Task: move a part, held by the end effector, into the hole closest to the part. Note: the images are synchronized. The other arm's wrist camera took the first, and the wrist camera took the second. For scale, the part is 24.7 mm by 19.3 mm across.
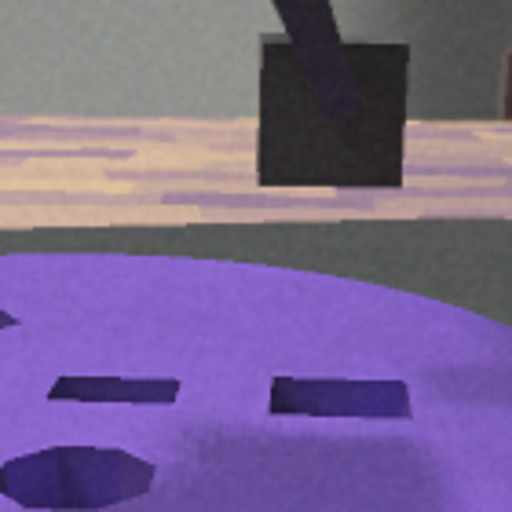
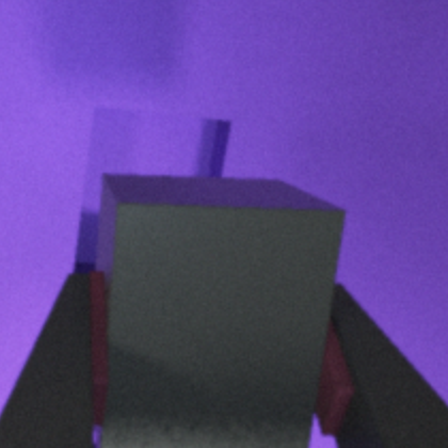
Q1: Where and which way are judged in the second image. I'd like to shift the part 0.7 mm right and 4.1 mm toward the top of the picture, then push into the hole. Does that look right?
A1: Not yet. Turn the part 4° clockwise, as seen from its tail end. Then make that move, and push it straight in.
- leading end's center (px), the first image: (325, 177)
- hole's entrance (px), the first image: (339, 397)
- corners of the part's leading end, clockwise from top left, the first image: (256, 167), (388, 168), (401, 188), (258, 186)
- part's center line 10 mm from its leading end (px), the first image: (328, 120)
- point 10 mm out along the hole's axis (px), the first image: (341, 347)
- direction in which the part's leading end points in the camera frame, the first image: [-0.01, 0.94, 0.35]
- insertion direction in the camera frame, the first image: [-0.01, 0.94, 0.35]
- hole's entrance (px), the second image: (149, 200)
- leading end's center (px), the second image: (179, 285)
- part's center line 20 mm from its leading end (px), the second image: (208, 333)
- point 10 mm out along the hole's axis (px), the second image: (156, 209)
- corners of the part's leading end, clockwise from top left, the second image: (101, 172), (278, 178), (251, 390), (88, 383)
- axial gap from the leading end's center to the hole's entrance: 41.9 mm
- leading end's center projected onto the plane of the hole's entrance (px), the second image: (143, 226)
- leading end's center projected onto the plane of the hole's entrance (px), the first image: (317, 396)
